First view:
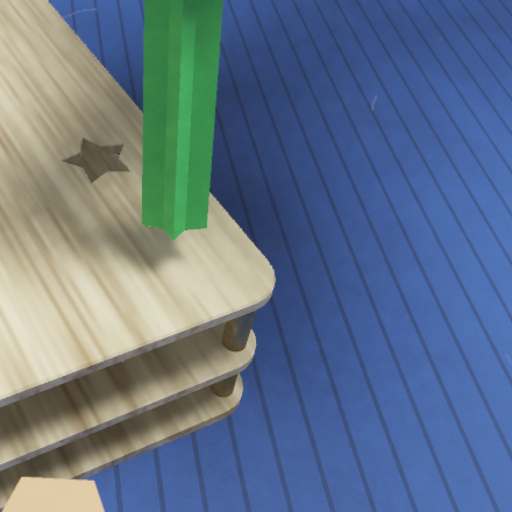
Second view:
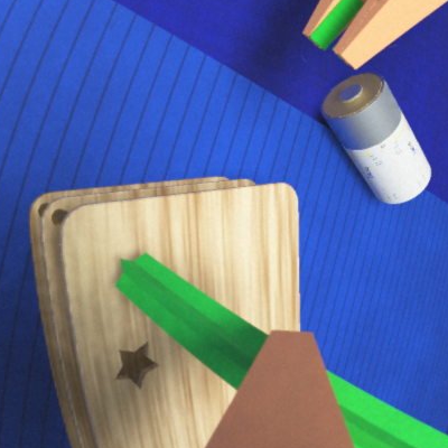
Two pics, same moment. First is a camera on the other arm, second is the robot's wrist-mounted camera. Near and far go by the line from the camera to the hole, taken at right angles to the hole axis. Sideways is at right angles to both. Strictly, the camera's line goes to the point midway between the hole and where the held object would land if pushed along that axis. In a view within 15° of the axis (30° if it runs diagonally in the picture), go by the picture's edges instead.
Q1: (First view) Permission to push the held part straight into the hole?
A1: Not yet. Tilt the held part's rear end 5 deg to the right and 7 deg toward the viewer, pivoting on its leading end. Turn it 4 deg clockwise, as seen from its rear end. Move the held part 16 mm to the left and 25 mm away from the viewer. Then slide it straight in.

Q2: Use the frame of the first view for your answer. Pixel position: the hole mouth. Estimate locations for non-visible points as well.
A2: (98, 158)

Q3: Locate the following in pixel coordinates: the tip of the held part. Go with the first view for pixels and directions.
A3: (174, 222)

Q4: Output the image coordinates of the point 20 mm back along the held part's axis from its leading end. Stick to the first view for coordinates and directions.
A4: (178, 124)

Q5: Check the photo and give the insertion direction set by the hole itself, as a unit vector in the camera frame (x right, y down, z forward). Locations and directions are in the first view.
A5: [-0.06, 0.72, 0.70]

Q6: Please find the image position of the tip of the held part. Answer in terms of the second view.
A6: (134, 272)

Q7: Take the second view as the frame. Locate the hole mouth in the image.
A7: (136, 365)

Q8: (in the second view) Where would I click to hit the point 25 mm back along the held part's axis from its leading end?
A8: (187, 315)

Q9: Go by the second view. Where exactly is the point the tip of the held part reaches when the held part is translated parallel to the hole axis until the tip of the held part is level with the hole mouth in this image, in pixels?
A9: (121, 266)

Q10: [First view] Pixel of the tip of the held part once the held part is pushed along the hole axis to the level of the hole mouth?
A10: (170, 250)
